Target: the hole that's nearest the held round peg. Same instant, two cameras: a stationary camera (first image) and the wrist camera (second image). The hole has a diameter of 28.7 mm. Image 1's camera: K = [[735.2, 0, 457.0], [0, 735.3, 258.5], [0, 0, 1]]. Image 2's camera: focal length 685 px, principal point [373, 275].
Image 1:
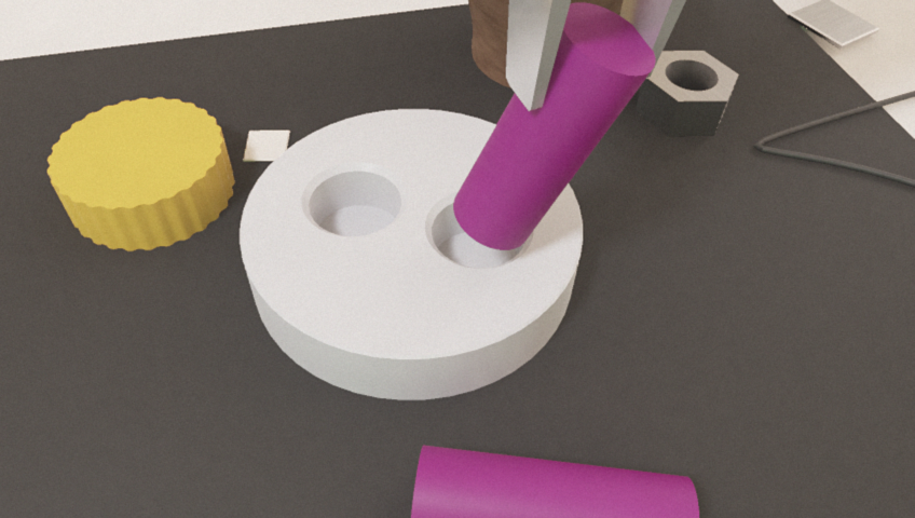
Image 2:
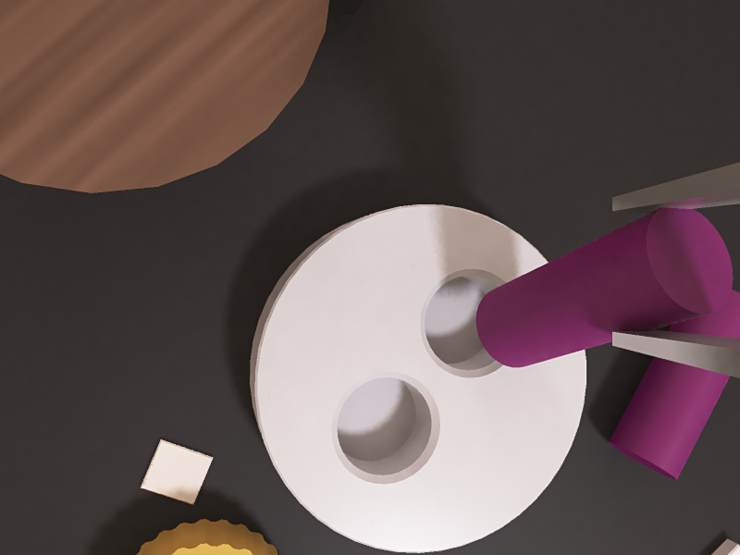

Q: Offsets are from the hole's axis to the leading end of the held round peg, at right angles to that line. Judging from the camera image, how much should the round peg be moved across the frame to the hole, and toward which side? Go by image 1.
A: 3 mm toward the left
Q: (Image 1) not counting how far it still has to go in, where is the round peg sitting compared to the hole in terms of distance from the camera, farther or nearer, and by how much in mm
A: nearer, 6 mm
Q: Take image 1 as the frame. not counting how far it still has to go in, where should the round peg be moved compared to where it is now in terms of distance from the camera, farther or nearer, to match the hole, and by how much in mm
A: farther, 6 mm
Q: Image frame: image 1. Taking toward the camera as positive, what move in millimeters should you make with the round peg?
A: -6 mm
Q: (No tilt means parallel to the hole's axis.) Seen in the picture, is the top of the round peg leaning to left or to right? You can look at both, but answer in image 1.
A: right
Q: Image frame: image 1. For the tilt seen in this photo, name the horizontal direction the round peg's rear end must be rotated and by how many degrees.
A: Left, 20°
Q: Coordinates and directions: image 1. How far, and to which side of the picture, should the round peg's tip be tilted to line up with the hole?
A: 20° to the right
